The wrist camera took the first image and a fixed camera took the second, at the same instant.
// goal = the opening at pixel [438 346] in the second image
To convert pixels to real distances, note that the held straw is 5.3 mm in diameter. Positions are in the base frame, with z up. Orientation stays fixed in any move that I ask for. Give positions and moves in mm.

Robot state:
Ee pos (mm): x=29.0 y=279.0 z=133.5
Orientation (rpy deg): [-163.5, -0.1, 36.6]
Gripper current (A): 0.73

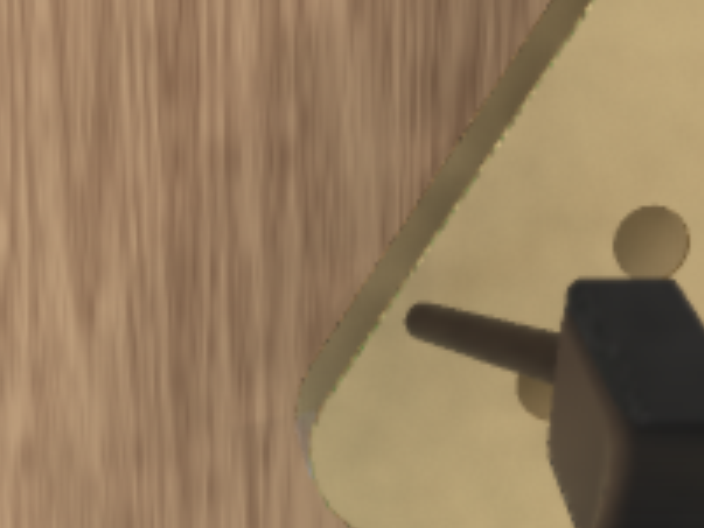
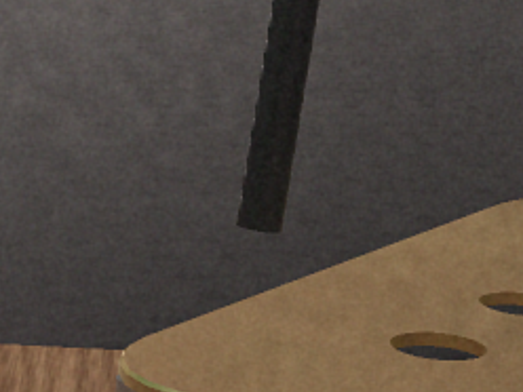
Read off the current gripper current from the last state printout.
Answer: 0.73 A

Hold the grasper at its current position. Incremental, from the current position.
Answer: x=0.0 y=0.0 z=0.0

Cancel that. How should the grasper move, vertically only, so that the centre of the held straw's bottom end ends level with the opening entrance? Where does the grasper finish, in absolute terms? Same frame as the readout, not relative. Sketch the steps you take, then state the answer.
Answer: Now at x=29.0 y=279.0 z=133.5
Move by x=0.0 y=0.0 z=-9.7
x: 29.0 + 0.0 = 29.0
y: 279.0 + 0.0 = 279.0
z: 133.5 - 9.7 = 123.8
So: x=29.0 y=279.0 z=123.8
